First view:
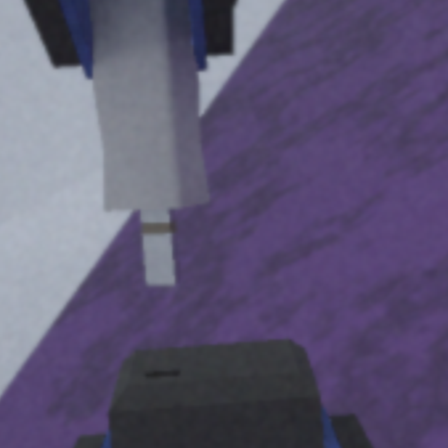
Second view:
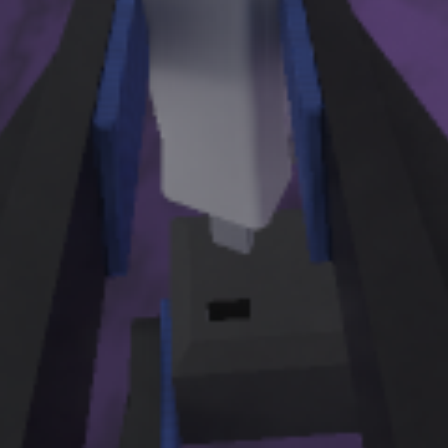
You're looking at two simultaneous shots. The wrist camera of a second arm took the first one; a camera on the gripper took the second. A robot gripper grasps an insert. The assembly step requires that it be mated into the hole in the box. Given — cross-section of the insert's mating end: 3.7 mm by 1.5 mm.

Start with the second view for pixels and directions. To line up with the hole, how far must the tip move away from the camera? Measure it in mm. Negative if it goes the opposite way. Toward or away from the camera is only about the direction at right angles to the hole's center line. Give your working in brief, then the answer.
The second view: tip at [233, 242], hole at [228, 310]
The first view: tip at [164, 283], hole at [162, 373]
Let g be the gap along the axis, d the offset away from the second view's camera, and s the offset to the right in the second view
s ≈ 1.0 mm
In the second view it looks 5.7 mm out along the axis: 0.48 g + 0.88 d - 0.01 s = 5.7
In the first view it looks 10.0 mm out along the axis: 0.95 g + 0.33 d - 0.01 s = 10.0
Solving: g = 10.2 mm, d = 0.9 mm
=> -0.9

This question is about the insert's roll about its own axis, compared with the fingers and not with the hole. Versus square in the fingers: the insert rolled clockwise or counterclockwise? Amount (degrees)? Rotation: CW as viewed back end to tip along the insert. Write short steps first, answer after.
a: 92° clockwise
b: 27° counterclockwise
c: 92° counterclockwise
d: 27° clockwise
Across its tip, its midline runs from [215, 236] to [251, 248]
Square in the fingers, that would run from [214, 243] to [252, 240]
So it's rolled about 27° clockwise
=> d

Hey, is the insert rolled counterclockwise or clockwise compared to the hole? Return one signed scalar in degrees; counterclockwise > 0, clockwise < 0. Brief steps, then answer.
Across its tip, its midline runs from [215, 236] to [251, 248]
Matched to the hole, that would run from [214, 243] to [252, 240]
So it's rolled about 27° clockwise
=> -27

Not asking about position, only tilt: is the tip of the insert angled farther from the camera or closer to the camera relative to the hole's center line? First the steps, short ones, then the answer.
Tip at [233, 242]
20 mm back along its center line: [219, 94]
If it were straight, that would be at [222, 111]
The difference has a component of 17.7 px farther from the camera
At about 9.74 px/mm, that's 17.7 / 9.74 = 1.8 mm
Its back end leans asin(1.8 / 20) = 5° that way, so its tip points closer to the camera
=> Closer
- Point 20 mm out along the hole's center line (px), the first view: [147, 201]
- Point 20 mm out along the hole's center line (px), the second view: [217, 191]
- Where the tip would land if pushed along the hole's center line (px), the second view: [238, 301]
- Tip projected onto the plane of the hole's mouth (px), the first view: [171, 370]
